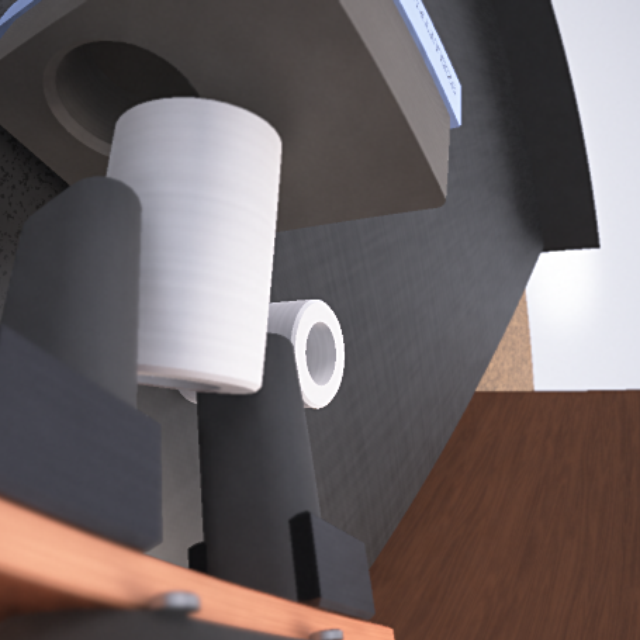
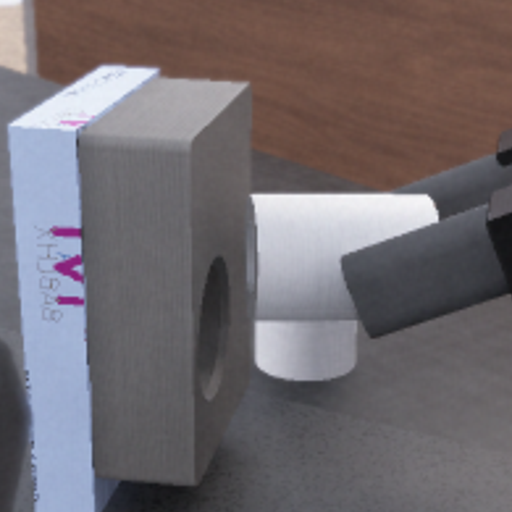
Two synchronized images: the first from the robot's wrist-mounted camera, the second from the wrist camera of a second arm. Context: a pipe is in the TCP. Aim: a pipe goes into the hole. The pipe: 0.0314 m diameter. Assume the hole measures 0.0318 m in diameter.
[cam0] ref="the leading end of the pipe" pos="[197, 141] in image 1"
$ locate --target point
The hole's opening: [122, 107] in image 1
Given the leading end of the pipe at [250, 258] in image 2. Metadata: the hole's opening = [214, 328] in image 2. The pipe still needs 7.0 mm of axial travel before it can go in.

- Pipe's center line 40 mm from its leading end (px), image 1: [171, 352]
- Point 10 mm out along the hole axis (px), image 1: [104, 141]
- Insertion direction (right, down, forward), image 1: [0.29, -0.88, 0.38]
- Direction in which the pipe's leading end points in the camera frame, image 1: [0.12, -0.98, 0.16]
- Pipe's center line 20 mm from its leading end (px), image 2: [330, 258]
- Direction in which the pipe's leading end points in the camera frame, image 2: [-0.98, 0.03, -0.19]
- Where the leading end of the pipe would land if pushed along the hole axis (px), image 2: [222, 256]
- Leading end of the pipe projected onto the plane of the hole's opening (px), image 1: [208, 116]
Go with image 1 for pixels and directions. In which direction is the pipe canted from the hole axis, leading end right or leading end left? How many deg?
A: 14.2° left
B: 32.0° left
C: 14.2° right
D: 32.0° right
A
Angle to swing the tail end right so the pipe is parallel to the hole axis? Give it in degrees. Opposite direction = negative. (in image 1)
-14.2
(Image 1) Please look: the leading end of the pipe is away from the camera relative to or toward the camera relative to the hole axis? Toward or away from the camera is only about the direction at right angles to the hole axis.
Toward
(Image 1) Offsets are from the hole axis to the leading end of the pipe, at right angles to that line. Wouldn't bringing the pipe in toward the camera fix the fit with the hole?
No
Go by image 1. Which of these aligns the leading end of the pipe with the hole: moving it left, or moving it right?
Left
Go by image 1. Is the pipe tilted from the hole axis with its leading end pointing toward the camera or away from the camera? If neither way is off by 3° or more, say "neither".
Toward
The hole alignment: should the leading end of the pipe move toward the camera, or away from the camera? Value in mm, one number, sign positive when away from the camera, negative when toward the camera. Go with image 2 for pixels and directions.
-3.5
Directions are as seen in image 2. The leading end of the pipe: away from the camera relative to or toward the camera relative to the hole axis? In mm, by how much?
Away, 3.5 mm
